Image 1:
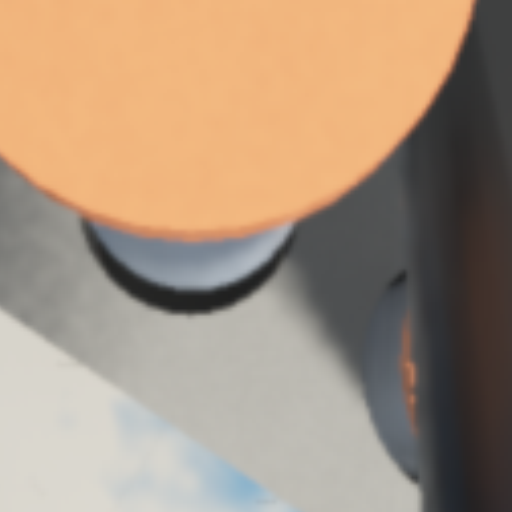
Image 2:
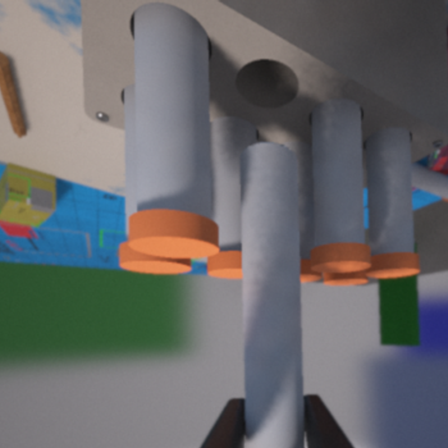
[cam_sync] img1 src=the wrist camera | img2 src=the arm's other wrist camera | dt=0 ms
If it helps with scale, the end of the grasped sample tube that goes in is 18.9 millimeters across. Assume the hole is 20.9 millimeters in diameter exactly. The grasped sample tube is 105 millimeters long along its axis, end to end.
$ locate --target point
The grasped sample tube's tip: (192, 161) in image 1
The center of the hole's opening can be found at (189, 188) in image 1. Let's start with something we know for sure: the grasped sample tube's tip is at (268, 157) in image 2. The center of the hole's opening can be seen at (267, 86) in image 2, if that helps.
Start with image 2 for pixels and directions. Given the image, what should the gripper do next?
It's lined up and straight, so slide it straight in.

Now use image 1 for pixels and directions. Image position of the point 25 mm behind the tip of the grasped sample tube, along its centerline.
(192, 129)

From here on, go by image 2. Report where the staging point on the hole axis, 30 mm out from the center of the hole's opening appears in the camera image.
(269, 175)

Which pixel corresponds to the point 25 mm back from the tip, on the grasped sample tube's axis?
(270, 232)

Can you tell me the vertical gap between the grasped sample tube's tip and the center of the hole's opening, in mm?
23.8

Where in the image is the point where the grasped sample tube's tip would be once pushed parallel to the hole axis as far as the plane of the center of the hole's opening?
(266, 86)

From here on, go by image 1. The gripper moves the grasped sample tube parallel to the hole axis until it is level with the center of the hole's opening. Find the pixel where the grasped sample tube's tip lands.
(192, 185)
